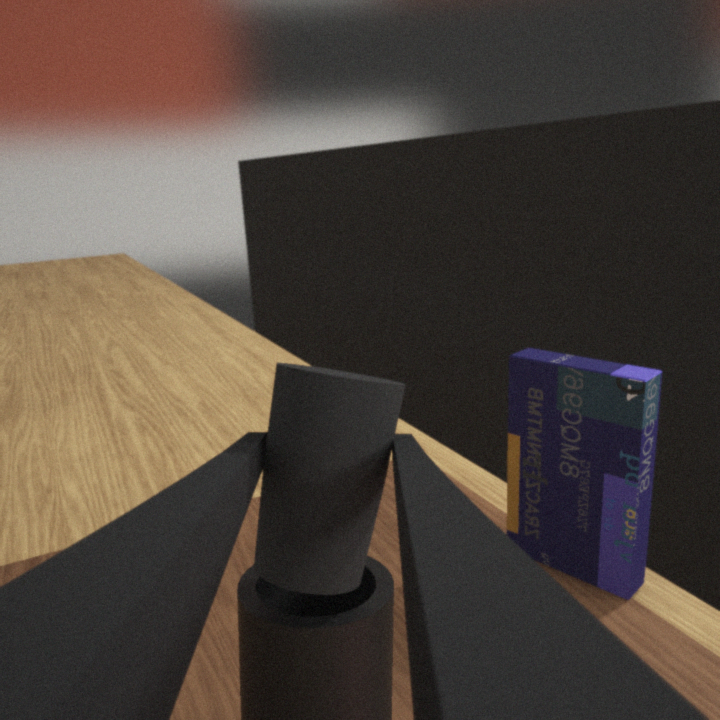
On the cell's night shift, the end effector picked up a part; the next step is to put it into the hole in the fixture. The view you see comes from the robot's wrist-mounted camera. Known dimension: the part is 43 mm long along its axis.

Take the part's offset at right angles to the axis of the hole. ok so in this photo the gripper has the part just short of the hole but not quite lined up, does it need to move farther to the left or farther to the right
farther to the right
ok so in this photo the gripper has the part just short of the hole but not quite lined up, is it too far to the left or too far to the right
too far to the left
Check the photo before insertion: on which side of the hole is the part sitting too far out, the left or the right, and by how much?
The left, 2 mm
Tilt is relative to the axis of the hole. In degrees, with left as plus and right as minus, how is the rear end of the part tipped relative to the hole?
-10.0°
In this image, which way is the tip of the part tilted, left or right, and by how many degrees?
Left, 10.0 degrees
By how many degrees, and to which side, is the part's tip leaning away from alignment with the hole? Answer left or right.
10.0 degrees, left
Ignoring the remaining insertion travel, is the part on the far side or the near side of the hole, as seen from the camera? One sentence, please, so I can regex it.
It is on the near side.
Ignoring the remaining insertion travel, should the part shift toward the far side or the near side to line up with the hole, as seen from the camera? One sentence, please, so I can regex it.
It should shift toward the far side.
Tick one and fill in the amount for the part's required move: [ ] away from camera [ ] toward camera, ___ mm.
Away from camera, 5 mm
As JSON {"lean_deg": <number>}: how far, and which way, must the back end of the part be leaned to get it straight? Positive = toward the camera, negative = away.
{"lean_deg": 8.5}
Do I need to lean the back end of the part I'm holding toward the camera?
Yes.
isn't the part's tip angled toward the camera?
yes
